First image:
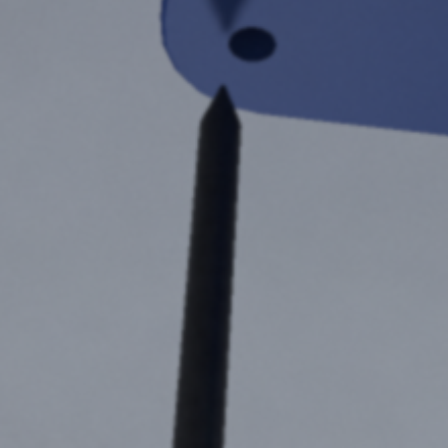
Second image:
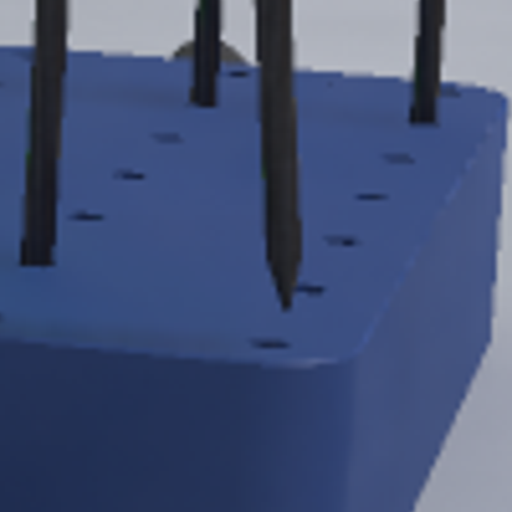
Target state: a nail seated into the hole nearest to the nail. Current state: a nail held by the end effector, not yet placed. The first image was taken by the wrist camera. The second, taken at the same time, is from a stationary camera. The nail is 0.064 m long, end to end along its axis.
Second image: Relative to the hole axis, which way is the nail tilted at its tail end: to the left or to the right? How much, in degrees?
Left, 6°
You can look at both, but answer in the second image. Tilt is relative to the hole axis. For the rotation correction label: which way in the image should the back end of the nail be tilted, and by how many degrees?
Right, 6°
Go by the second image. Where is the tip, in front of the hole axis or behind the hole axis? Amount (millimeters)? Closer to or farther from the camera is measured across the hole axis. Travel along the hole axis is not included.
In front, 2.2 mm
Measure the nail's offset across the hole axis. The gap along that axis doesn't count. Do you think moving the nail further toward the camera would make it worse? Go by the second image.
Yes
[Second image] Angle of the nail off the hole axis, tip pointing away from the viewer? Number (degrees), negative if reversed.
1
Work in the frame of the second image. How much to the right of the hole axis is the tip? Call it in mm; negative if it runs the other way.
1.3
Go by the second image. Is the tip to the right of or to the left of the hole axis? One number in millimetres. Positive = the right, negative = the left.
1.3
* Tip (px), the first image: [223, 86]
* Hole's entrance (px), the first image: [252, 44]
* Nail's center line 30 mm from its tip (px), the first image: [203, 374]
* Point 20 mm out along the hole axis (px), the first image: [247, 238]
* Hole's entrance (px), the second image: [269, 343]
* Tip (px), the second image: [286, 311]
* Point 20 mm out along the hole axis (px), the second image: [284, 123]
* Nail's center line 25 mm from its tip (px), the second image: [274, 33]
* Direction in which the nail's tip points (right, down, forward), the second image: [0.06, 0.98, 0.18]
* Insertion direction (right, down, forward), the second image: [-0.05, 0.98, 0.17]
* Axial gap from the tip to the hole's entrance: 3.5 mm
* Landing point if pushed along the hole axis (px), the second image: [283, 350]
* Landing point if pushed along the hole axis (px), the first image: [224, 55]
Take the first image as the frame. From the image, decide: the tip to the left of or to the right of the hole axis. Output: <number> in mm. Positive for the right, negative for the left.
-2.2
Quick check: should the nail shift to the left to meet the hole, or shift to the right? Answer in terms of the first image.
It should shift to the right.
